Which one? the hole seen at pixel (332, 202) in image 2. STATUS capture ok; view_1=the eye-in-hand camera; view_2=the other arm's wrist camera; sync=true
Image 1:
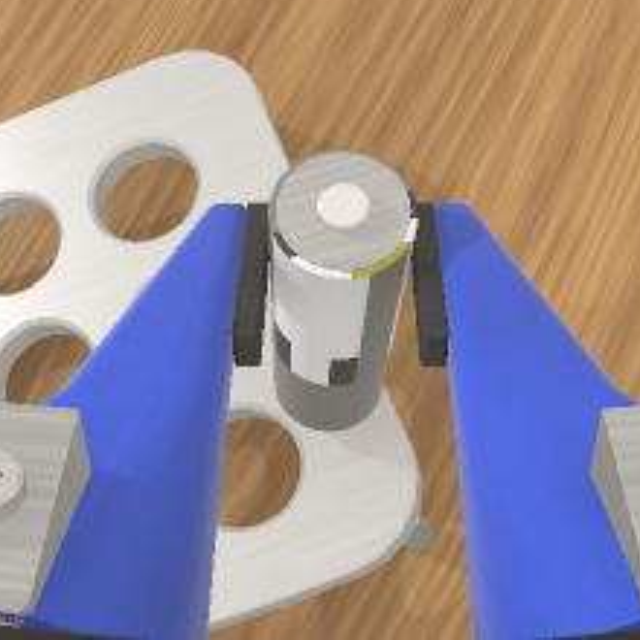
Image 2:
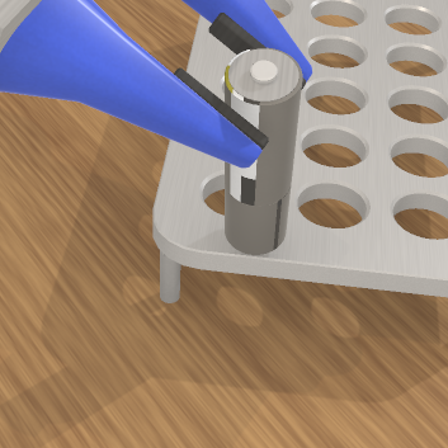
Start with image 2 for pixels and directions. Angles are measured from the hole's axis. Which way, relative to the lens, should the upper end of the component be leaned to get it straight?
Away from the lens
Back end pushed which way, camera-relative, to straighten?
Away from the camera.
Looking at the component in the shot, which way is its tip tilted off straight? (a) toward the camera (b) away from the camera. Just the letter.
b
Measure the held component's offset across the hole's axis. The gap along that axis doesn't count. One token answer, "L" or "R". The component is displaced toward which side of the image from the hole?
L
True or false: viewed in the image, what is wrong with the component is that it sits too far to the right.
False
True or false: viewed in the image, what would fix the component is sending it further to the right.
True
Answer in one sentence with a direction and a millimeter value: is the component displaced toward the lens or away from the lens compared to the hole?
It is displaced 16.8 mm toward the lens.
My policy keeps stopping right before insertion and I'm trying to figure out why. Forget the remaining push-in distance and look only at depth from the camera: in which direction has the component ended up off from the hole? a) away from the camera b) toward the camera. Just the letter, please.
b
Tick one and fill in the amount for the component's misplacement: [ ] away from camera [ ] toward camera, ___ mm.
Toward camera, 16.8 mm
